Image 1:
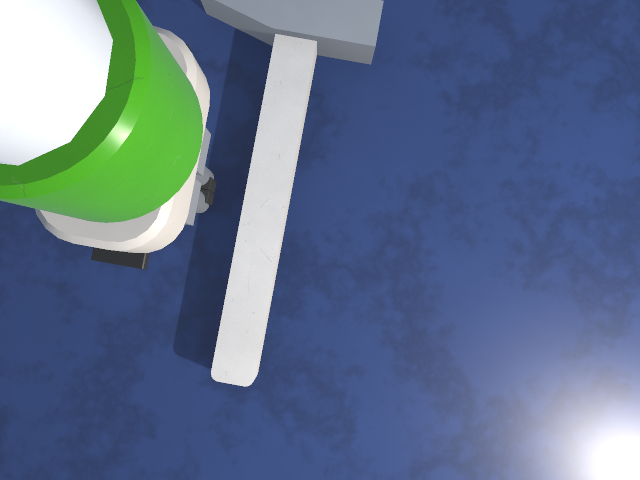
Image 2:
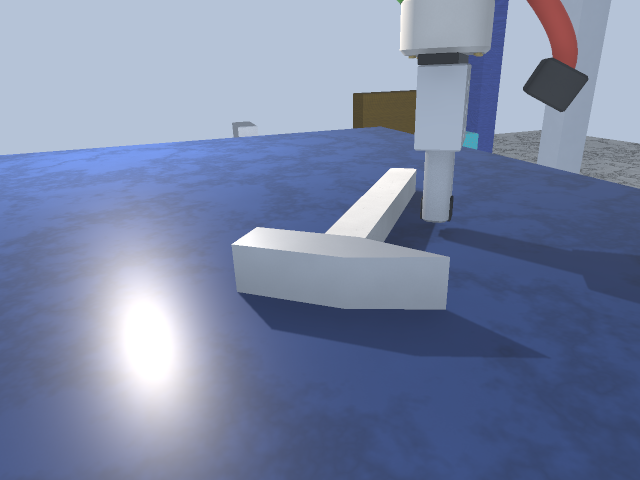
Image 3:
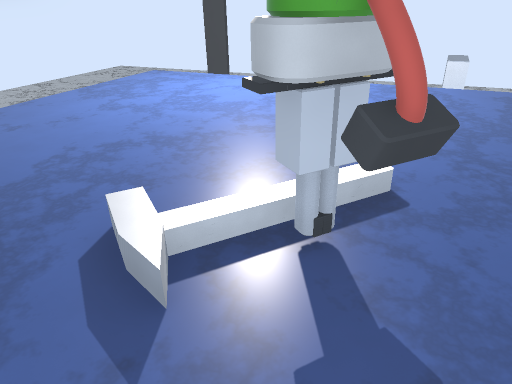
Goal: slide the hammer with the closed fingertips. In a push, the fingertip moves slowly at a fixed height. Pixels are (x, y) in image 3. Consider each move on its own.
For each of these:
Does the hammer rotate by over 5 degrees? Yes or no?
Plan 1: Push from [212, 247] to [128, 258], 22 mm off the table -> Yes
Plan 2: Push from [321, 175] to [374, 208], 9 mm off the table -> Yes
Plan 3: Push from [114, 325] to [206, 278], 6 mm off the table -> Yes
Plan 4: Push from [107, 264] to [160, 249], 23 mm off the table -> Yes
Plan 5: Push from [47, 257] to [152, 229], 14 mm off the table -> No
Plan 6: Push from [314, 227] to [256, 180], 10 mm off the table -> Yes
